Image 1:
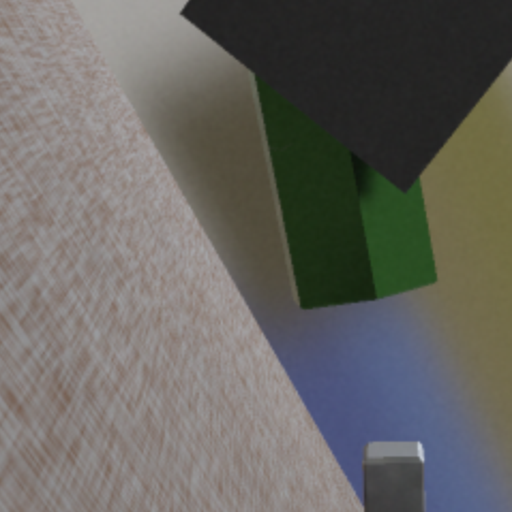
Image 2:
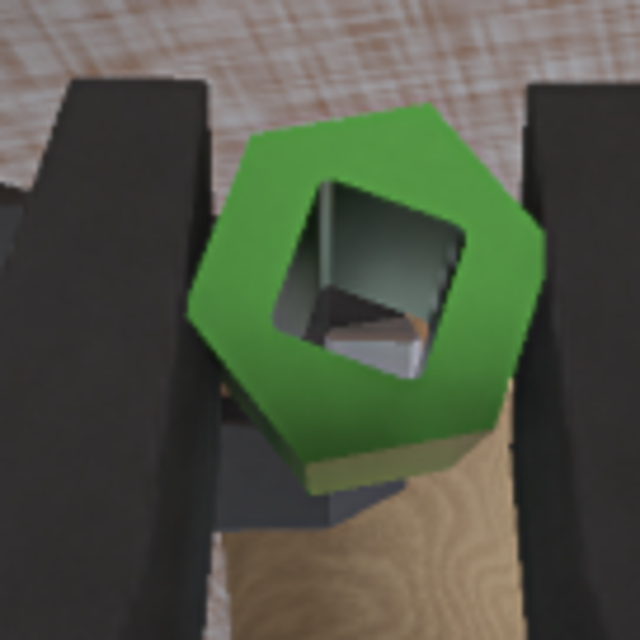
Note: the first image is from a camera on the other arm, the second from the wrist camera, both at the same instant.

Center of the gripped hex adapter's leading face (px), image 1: [364, 293]
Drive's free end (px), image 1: [392, 449]
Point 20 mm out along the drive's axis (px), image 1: [388, 260]
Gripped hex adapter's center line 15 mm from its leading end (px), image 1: [336, 145]
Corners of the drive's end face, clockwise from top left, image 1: [368, 442], [417, 441], [419, 456], [366, 457]
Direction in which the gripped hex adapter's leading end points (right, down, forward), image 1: [0.18, 0.97, 0.15]
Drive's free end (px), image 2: [372, 383]
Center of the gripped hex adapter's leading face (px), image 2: [357, 358]
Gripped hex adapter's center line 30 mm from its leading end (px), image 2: [367, 290]
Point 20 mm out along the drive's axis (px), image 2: [373, 409]
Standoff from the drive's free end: 17 mm
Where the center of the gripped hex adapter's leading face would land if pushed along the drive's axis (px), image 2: [358, 343]
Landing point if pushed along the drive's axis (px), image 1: [368, 452]
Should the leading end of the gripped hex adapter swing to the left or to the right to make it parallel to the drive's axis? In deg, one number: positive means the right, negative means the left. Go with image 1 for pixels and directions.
-9
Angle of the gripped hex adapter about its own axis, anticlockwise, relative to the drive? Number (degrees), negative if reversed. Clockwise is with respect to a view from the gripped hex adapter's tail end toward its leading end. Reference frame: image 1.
-19
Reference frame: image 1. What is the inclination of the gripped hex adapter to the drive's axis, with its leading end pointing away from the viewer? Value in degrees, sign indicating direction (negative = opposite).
-1
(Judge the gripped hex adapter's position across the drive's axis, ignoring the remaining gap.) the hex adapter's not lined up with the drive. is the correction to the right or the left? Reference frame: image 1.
to the right
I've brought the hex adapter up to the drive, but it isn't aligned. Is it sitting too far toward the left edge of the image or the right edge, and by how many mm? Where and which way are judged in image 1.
The left edge, 3 mm
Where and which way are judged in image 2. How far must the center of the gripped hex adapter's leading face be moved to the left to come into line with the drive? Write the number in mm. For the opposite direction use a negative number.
-1
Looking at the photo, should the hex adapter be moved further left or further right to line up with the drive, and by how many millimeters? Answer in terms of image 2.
Further right, 1 mm
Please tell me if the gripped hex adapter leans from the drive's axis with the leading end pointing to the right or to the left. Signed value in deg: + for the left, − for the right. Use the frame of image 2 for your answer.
+1
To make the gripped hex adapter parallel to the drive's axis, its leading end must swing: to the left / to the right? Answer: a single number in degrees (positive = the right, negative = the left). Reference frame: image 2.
+1
